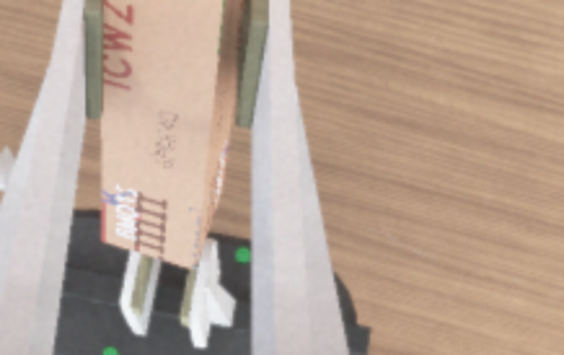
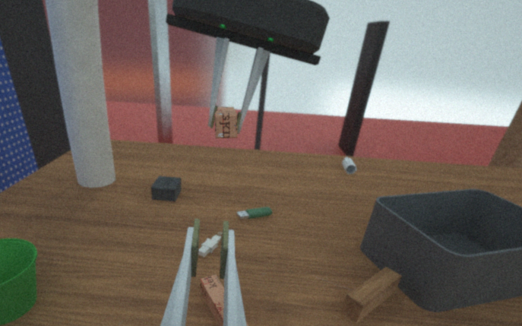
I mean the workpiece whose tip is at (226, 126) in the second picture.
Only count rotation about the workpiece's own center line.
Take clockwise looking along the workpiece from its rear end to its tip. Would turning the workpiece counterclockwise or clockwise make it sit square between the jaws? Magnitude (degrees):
Counterclockwise, 15 degrees

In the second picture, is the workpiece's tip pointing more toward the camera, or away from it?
Toward

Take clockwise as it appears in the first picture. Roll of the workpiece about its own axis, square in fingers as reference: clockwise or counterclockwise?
Clockwise
